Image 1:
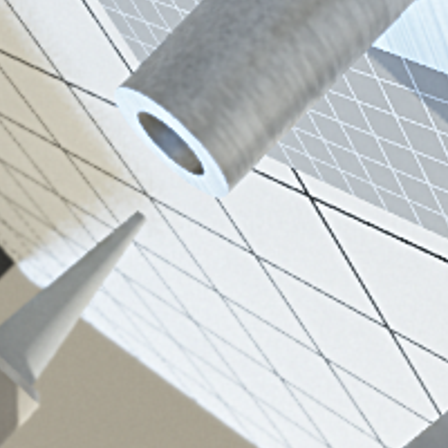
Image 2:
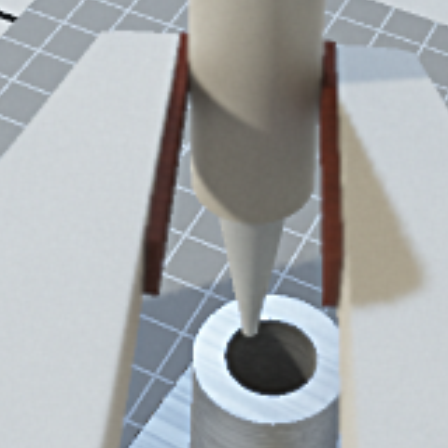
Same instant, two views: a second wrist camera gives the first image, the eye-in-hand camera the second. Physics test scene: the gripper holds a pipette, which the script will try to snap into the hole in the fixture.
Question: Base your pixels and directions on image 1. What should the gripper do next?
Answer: Shift the pipette 3.3 mm to the left and 2.1 mm away from the viewer. Then guide it straight in.
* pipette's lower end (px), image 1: (142, 215)
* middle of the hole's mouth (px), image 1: (170, 143)
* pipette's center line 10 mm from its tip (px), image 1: (80, 282)
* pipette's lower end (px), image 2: (249, 330)
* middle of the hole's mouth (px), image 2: (271, 356)
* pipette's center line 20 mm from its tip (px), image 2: (252, 200)
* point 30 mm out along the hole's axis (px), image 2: (288, 171)
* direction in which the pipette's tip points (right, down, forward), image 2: [-0.01, 0.76, 0.65]
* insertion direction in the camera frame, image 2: [-0.05, 0.75, 0.66]
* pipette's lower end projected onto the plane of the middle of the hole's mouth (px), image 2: (246, 377)
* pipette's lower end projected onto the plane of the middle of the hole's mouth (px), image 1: (195, 160)
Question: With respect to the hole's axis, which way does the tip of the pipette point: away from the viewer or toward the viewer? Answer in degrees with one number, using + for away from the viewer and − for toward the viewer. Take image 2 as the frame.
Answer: -0.8
